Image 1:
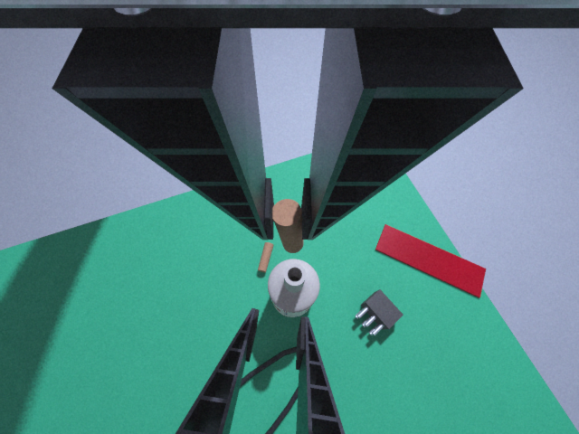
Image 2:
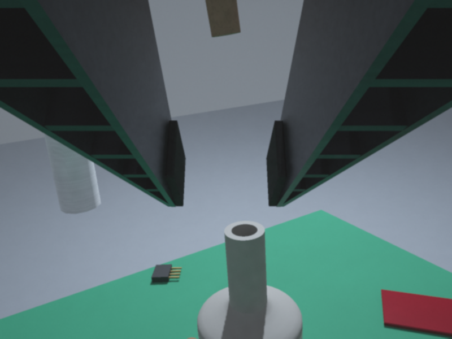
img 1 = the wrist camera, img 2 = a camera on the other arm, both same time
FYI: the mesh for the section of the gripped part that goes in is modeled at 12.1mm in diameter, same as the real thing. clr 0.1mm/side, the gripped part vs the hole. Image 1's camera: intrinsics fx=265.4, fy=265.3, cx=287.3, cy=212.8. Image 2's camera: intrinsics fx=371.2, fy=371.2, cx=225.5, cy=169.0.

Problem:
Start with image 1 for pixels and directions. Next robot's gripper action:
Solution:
Tilt the gripped part's rear end 5.2 degrees right, pivoting on its tip. Move the gripped part 3.1 mm right and 0.7 mm up in the image. Then guide it straight in.
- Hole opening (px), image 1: (294, 274)
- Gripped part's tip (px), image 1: (293, 243)
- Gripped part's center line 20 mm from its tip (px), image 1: (290, 229)
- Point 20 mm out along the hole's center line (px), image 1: (295, 269)
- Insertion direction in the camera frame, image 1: [0.00, 0.42, 0.91]
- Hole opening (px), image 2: (244, 230)
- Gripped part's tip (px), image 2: (226, 34)
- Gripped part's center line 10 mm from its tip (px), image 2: (222, 7)
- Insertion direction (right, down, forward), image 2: [0.06, 0.95, 0.32]
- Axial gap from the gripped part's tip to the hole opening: 85.8 mm
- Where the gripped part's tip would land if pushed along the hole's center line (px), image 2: (238, 231)
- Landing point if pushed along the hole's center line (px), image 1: (291, 275)
